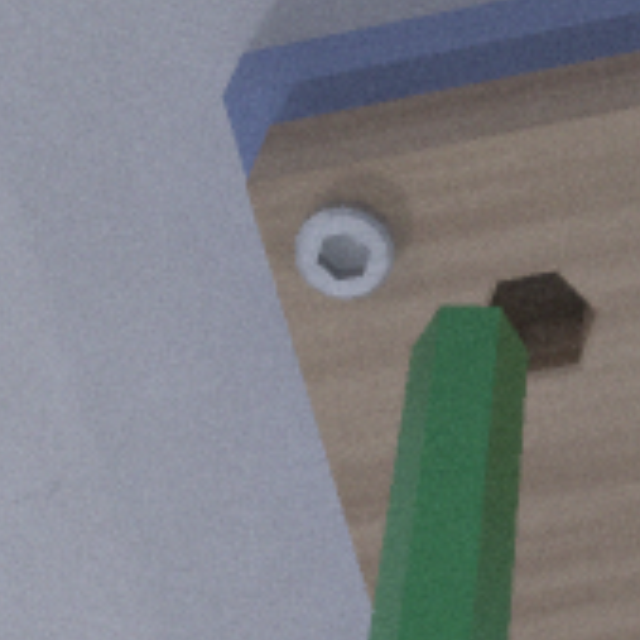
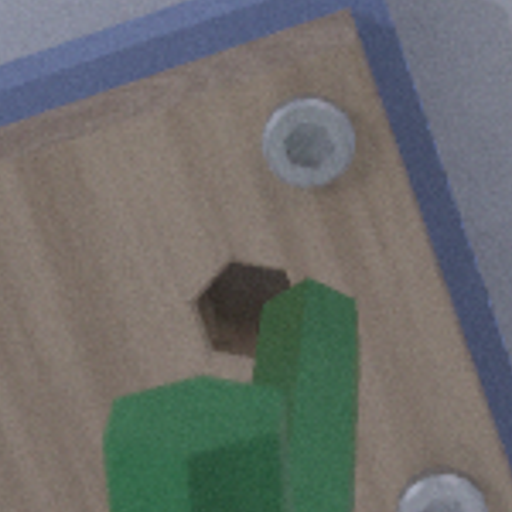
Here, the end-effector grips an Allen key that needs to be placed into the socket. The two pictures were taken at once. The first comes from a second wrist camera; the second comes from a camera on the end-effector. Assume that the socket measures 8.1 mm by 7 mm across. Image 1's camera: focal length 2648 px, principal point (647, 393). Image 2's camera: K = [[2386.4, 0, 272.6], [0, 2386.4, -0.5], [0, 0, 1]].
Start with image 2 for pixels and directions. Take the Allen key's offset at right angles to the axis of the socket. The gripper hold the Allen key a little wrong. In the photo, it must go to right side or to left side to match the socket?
Left side
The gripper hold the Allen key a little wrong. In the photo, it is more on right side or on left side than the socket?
Right side
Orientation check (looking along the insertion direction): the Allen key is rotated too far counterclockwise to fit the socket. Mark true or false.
False
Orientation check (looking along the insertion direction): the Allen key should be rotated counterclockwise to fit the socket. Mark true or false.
True
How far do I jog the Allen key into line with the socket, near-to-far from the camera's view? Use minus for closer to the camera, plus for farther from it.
+3.9 mm
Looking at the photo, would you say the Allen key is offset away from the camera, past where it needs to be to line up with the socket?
No
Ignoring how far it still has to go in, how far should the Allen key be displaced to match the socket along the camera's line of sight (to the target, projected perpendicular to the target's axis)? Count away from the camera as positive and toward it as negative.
+3.9 mm
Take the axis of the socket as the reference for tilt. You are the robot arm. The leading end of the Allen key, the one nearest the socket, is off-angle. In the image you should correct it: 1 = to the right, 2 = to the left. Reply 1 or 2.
2
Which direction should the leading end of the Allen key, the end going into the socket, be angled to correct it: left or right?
left
